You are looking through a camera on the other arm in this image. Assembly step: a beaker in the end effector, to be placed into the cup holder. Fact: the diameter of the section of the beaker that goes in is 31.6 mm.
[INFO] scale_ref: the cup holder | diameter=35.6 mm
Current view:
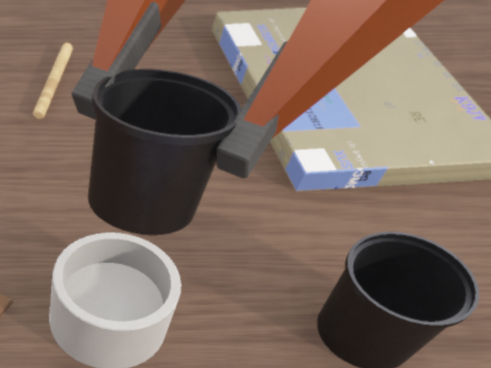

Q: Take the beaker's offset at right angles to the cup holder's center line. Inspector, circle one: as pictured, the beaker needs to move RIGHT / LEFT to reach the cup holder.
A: Left
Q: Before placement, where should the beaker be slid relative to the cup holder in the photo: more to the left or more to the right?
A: It should be slid more to the left.
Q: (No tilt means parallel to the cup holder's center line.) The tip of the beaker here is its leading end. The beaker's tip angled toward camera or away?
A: toward
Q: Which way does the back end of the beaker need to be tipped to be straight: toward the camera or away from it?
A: The back end needs to be tipped toward the camera.
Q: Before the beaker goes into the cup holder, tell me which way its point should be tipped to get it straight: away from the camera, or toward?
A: Away
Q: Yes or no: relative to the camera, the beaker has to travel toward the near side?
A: Yes
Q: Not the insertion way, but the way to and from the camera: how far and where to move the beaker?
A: 6.6 mm closer to the camera
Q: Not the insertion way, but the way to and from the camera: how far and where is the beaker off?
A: 6.6 mm too far from the camera
